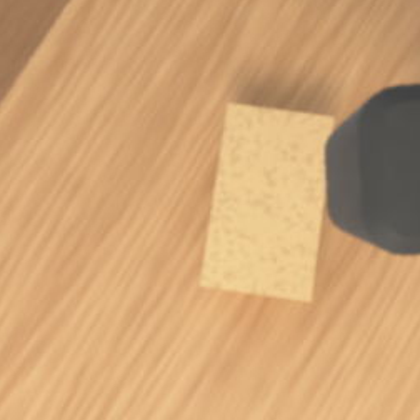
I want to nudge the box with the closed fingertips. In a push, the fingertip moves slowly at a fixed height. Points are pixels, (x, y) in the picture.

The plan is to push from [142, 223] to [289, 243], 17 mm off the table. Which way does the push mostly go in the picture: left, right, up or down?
right

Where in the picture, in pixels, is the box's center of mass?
[268, 204]

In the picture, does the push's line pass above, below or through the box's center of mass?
Below it

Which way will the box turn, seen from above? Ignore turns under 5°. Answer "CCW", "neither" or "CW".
CCW
